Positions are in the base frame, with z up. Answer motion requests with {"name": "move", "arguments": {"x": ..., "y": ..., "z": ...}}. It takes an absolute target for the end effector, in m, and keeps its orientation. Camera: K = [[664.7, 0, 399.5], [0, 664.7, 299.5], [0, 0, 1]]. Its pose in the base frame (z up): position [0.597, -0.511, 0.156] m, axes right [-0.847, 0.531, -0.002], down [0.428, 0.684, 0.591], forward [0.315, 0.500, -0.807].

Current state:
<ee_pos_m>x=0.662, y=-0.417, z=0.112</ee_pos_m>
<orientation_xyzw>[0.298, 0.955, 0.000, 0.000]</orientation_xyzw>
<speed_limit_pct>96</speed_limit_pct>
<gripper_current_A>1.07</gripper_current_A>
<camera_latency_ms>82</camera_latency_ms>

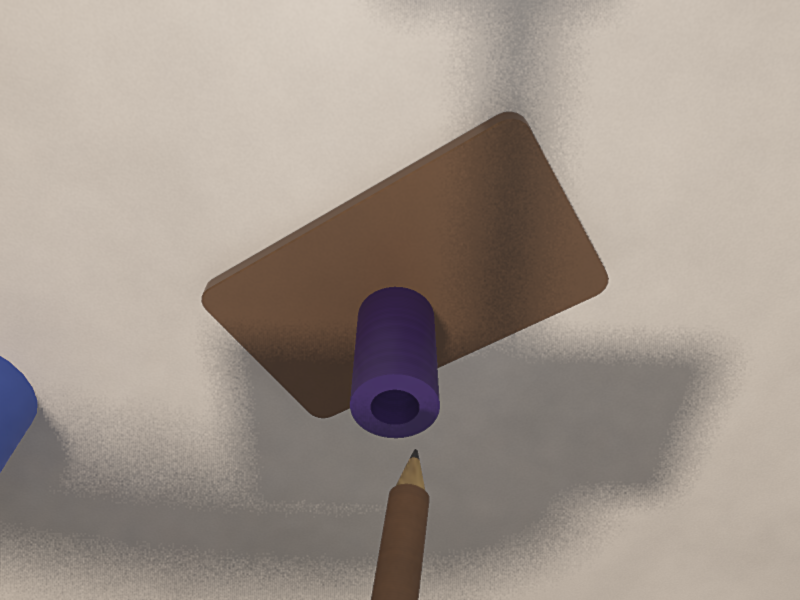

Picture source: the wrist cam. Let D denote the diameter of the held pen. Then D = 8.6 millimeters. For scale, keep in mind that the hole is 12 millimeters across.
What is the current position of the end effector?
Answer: x=0.662, y=-0.417, z=0.112
